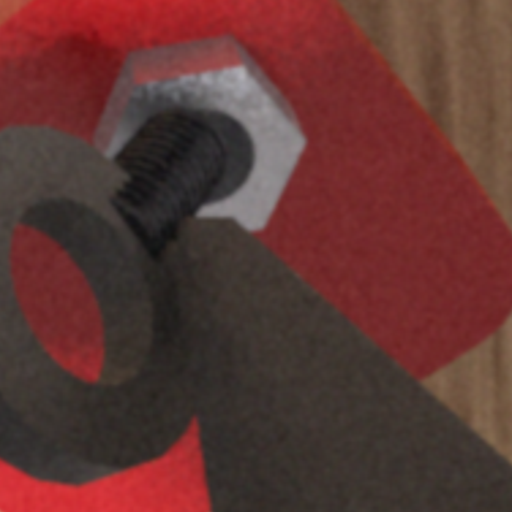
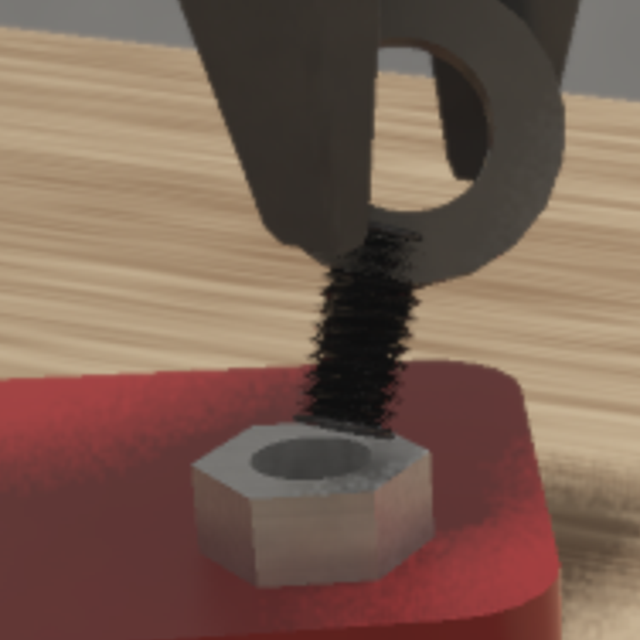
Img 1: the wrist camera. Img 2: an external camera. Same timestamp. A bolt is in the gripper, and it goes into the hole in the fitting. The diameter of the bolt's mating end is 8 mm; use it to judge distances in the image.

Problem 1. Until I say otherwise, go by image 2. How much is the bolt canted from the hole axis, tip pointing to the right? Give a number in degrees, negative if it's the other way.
-15
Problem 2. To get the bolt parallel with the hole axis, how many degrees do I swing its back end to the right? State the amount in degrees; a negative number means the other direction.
-15
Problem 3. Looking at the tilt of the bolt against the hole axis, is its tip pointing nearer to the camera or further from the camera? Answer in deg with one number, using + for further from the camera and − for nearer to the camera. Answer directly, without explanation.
-23
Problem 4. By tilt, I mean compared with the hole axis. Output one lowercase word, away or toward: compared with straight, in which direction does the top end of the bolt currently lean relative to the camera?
away
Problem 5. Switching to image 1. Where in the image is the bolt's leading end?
(185, 148)
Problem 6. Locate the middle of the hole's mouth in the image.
(201, 158)
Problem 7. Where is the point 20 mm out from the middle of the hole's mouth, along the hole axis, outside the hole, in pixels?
(234, 281)
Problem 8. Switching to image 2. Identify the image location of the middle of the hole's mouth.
(311, 458)
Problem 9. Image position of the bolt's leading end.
(343, 431)
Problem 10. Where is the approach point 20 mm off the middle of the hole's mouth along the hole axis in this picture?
(294, 207)
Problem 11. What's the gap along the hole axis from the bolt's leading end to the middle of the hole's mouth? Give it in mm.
2 mm
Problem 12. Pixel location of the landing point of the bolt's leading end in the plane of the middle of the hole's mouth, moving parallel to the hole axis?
(345, 456)
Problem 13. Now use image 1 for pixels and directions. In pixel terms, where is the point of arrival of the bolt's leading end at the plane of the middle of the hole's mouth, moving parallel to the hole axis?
(182, 137)
